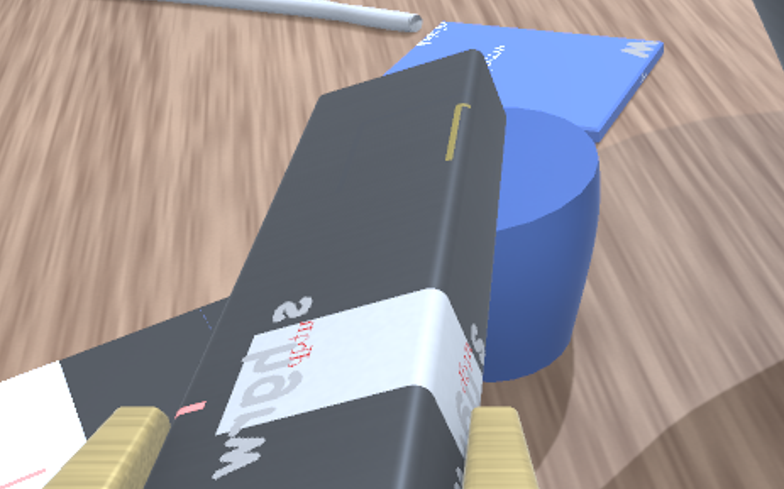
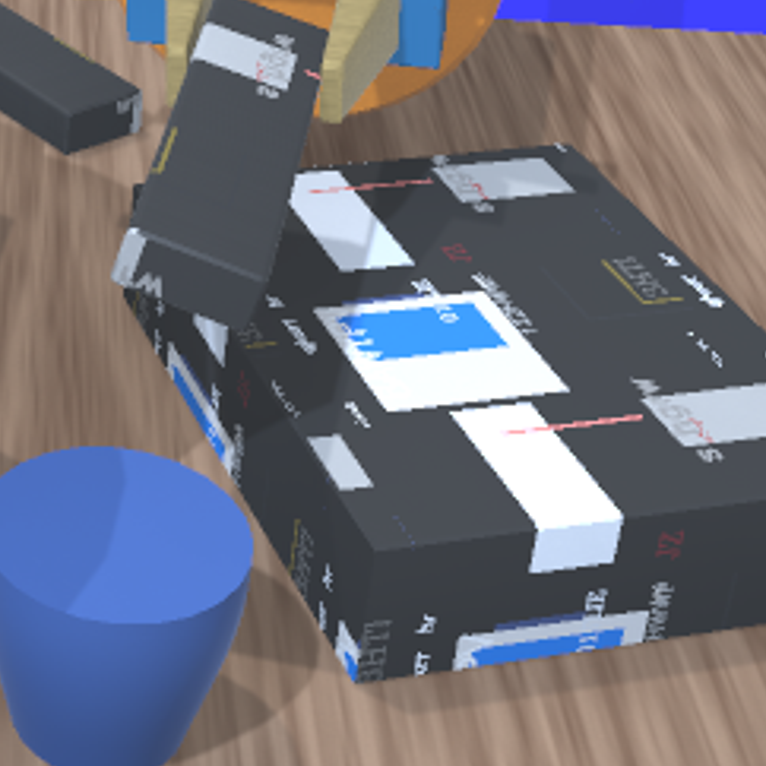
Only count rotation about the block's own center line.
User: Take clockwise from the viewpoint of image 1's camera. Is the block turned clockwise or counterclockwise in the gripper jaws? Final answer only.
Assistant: Counterclockwise
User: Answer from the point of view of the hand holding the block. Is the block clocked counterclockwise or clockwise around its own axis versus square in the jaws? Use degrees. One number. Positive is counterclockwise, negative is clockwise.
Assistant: 17.7
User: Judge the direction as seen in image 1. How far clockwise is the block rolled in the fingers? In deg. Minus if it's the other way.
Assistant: -17.7
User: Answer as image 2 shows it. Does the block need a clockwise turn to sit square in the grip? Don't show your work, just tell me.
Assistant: No
